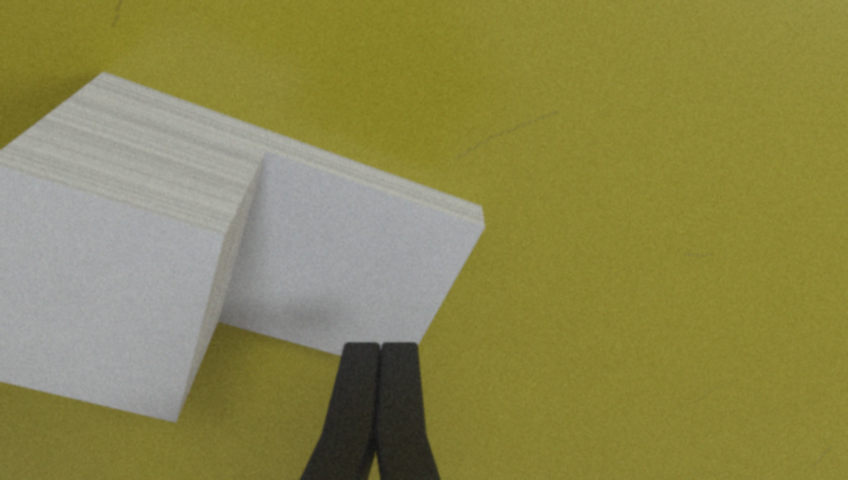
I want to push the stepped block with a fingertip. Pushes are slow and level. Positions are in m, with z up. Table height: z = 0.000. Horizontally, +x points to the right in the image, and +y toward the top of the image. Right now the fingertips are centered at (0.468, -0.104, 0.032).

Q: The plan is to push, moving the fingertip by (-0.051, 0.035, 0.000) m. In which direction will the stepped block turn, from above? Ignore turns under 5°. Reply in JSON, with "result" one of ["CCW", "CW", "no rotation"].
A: {"result": "CCW"}
